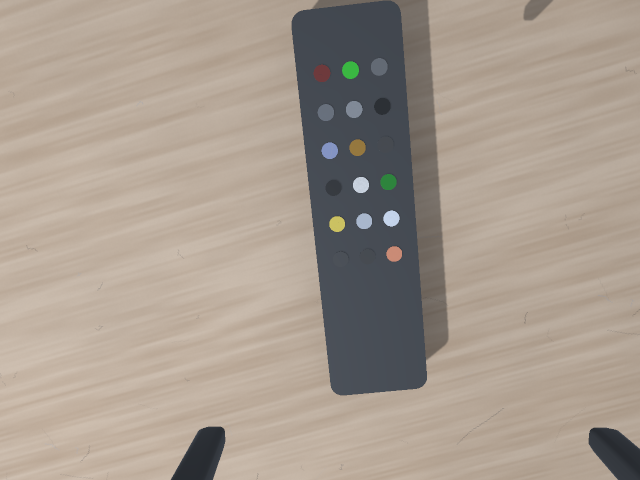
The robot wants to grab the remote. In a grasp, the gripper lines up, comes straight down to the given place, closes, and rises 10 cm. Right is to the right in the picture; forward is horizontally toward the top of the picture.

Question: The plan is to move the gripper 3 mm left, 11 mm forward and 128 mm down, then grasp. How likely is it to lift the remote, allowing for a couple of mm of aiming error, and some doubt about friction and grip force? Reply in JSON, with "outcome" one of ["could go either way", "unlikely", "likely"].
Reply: {"outcome": "likely"}

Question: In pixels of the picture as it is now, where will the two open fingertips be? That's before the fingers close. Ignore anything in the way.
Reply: (275, 252) and (432, 252)

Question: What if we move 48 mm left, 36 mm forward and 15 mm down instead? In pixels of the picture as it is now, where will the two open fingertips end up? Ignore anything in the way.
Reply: (13, 242) and (343, 241)

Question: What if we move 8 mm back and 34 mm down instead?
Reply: (253, 389) and (519, 389)

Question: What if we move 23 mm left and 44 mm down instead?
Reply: (177, 348) and (425, 348)
